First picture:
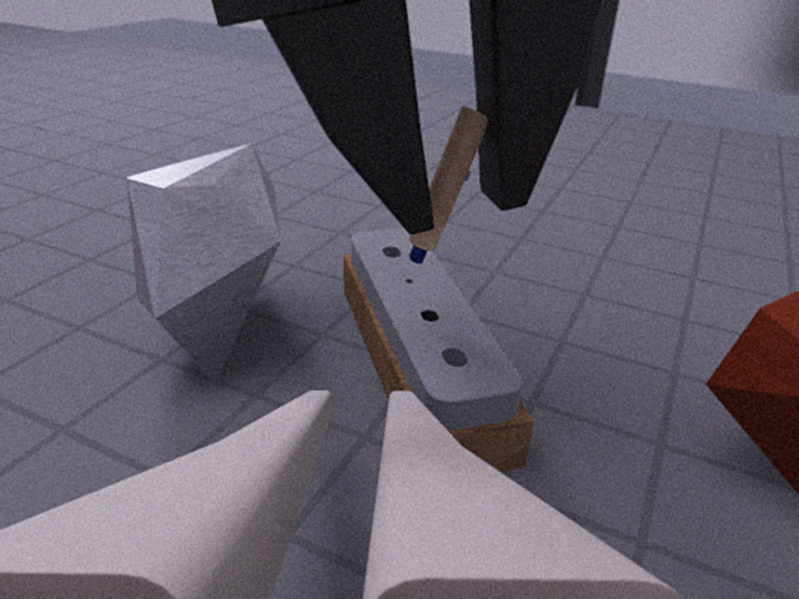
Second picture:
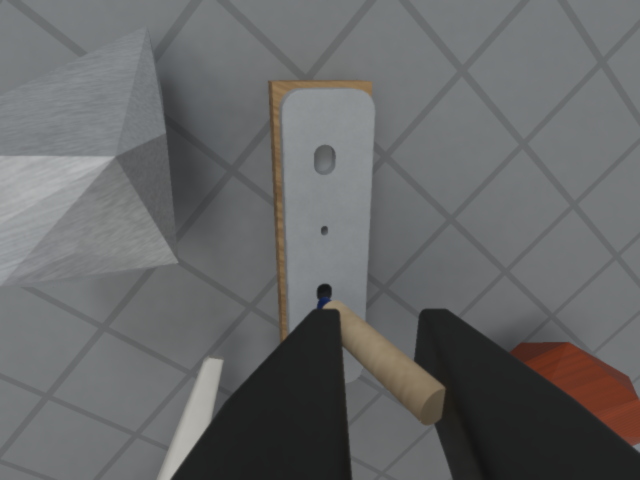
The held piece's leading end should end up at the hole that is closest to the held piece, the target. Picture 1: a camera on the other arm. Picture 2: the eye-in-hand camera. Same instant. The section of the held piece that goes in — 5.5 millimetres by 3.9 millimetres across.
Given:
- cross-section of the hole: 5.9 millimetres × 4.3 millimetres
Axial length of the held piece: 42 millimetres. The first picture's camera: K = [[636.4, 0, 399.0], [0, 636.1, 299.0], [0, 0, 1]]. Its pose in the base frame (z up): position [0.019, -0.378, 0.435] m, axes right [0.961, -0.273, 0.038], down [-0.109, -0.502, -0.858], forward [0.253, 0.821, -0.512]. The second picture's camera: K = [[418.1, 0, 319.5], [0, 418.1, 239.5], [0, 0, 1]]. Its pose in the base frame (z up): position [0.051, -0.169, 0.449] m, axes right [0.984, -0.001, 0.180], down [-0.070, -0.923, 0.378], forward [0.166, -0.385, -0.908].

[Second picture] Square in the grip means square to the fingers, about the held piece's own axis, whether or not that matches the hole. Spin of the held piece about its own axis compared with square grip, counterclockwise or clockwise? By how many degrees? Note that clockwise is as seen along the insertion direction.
Clockwise, 12 deg
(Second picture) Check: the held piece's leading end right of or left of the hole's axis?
Left
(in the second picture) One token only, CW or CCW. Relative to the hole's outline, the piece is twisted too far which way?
CW
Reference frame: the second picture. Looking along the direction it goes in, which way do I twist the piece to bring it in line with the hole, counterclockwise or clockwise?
Twist it 12° counterclockwise.
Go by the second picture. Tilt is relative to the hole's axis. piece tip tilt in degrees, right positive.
-19
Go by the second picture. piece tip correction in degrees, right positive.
19
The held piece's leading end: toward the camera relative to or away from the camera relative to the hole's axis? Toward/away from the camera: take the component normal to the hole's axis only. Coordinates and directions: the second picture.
Toward
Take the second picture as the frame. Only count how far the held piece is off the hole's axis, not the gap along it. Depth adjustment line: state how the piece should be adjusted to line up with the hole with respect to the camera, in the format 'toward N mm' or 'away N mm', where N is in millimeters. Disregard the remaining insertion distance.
away 6.0 mm
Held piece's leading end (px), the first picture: [415, 259]
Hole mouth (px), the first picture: [429, 315]
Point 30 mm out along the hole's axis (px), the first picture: [436, 218]
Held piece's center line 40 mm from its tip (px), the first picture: [472, 121]
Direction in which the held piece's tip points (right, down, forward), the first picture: [-0.35, 0.85, 0.39]
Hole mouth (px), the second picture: [324, 292]
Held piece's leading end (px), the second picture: [322, 305]
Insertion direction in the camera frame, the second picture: [-0.18, -0.38, 0.91]
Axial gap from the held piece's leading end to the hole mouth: 15.7 mm
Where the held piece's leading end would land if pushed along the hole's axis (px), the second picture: [313, 278]
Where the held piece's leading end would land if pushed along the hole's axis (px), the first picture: [412, 307]
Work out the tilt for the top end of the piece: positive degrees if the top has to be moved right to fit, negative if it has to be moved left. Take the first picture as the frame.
-18°
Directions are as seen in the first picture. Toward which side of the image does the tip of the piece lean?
Left
